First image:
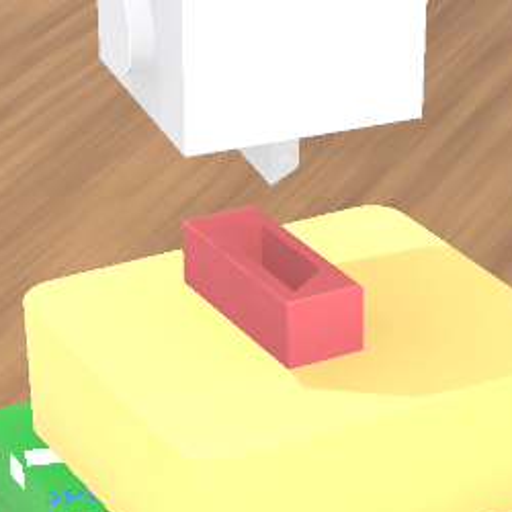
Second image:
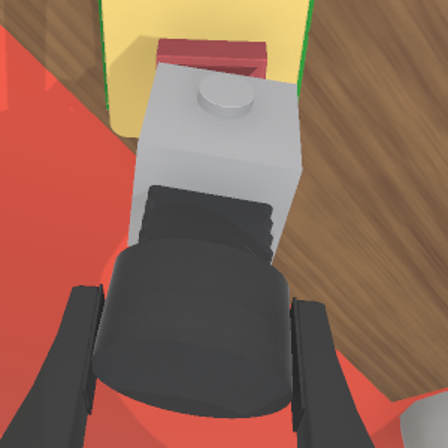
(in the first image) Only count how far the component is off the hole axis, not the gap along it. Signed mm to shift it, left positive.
-1.4 mm
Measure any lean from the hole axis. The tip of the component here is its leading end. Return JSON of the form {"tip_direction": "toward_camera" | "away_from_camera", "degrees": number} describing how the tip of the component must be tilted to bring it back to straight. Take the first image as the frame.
{"tip_direction": "toward_camera", "degrees": 3}
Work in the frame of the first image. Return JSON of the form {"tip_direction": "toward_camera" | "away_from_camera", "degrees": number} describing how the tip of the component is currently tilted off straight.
{"tip_direction": "away_from_camera", "degrees": 3}
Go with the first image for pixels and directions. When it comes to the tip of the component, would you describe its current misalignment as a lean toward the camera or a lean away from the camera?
Away
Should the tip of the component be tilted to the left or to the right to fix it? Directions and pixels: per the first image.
The tip should be tilted to the right.
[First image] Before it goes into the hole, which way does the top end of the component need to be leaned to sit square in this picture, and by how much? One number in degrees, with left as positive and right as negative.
2°
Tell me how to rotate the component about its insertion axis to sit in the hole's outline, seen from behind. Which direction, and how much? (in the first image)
Counterclockwise, 6 degrees
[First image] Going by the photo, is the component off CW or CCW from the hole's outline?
It's off 6° CW.
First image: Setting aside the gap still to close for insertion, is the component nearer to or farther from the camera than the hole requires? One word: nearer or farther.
farther
